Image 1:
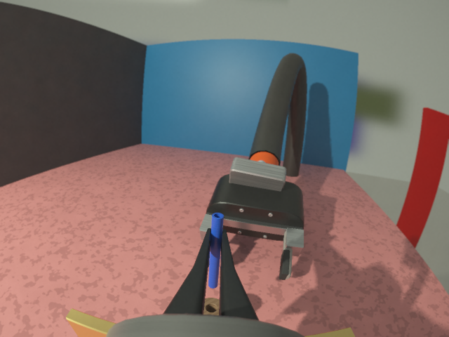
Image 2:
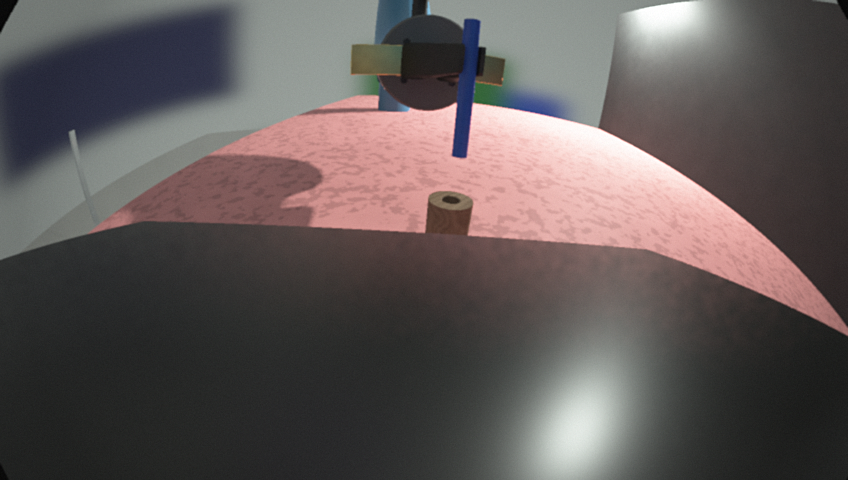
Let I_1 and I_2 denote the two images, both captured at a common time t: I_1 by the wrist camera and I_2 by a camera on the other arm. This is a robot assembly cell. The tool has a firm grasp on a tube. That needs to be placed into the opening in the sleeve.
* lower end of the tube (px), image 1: (213, 284)
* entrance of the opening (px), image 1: (211, 307)
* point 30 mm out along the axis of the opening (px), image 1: (212, 284)
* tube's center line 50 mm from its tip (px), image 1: (216, 234)
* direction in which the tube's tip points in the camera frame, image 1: [-0.08, 0.95, 0.32]
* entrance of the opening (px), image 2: (450, 199)
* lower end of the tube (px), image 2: (459, 156)
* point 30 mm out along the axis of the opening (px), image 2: (458, 142)
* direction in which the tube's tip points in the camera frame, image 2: [-0.07, 0.86, 0.51]
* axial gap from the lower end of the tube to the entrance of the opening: 24 mm
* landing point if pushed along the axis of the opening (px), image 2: (453, 203)
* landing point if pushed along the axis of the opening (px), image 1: (211, 303)

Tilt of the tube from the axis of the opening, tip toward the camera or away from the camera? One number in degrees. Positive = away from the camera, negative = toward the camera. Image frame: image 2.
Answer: -3

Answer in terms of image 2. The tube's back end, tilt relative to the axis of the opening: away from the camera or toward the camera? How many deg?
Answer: away, 3 deg

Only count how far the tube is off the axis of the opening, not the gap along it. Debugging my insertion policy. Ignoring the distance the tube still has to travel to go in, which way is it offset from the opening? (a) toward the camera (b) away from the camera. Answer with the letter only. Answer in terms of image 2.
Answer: a
